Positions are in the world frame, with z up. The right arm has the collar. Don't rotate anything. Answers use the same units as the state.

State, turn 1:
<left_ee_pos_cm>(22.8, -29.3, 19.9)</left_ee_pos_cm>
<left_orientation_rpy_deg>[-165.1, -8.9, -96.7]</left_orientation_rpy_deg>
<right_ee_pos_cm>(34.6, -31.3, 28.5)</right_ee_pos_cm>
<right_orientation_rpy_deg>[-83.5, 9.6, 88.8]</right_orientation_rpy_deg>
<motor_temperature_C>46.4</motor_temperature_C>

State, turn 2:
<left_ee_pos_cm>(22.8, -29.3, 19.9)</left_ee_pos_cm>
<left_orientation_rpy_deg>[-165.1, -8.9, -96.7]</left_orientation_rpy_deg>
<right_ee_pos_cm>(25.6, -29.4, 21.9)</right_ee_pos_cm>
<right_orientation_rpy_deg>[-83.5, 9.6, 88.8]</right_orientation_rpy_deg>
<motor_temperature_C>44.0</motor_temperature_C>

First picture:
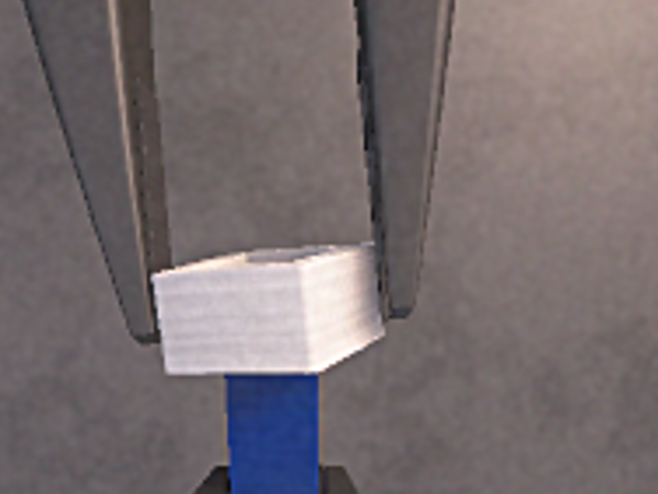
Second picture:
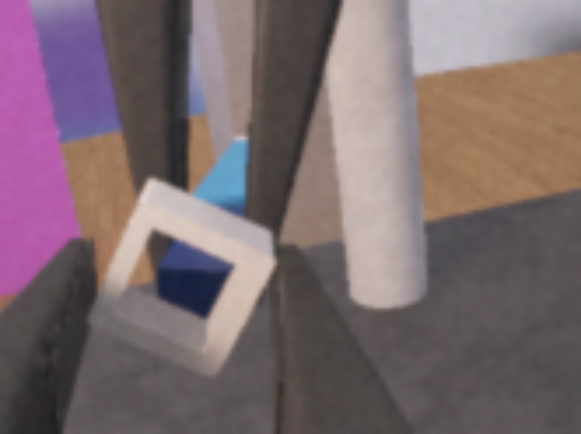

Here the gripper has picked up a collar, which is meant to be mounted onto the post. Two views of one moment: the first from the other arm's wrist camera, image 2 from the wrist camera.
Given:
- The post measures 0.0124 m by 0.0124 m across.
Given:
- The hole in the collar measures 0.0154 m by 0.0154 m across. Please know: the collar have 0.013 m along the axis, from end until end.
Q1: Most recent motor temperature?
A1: 44.0 C
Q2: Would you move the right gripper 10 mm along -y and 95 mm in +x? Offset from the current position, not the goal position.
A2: (9.5, -1.0, 0.0)
